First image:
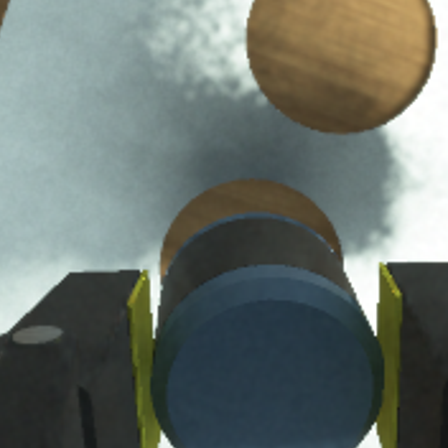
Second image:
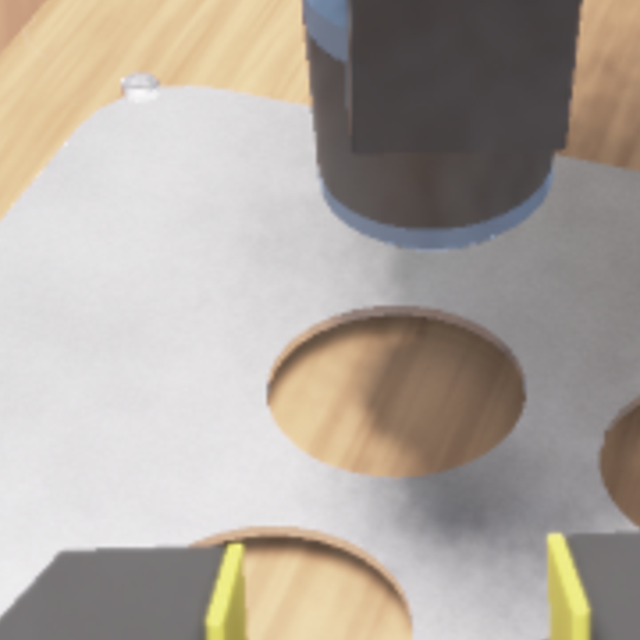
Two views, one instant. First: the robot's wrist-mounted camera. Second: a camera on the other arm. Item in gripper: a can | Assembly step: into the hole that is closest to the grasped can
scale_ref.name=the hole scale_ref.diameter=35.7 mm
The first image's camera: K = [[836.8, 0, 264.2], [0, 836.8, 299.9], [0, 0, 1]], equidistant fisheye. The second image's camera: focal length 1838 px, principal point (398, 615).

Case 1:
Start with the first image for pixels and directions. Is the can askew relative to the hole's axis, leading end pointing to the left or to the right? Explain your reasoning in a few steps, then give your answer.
Leading end at (254, 299)
30 mm back along its center line: (269, 389)
If it were straight, that would be at (257, 379)
The difference has a component of 11.3 px to the right
At about 8.29 px/mm, that's 11.3 / 8.29 = 1.4 mm
Its rear end leans asin(1.4 / 30) = 3° that way, so its leading end points to the left
Answer: left

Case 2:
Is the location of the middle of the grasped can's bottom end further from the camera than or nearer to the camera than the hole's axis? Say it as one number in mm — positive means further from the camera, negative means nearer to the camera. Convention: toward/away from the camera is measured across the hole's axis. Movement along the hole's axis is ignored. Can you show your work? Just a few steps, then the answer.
The first image: leading end at (254, 299), hole at (251, 269)
The second image: leading end at (436, 185), hole at (396, 387)
Let g be the gap along the axis, d the offset away from the first image's camera, and s the offset to the right in the first image
s ≈ 0.2 mm
In the first image it looks 4.5 mm out along the axis: 0.29 g + 0.96 d = 4.5
In the second image it looks 24.8 mm out along the axis: 0.76 g - 0.04 d - 0.65 s = 24.8
Solving: g = 32.5 mm, d = -5.1 mm
Answer: -5.1

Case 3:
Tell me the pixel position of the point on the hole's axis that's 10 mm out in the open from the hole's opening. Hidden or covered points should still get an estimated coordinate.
(252, 285)

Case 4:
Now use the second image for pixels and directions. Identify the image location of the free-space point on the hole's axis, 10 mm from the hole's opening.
(396, 330)

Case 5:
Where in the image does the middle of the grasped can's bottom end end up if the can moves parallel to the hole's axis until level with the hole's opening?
(433, 386)

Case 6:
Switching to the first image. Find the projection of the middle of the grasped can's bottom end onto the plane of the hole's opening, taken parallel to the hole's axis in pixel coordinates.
(251, 244)
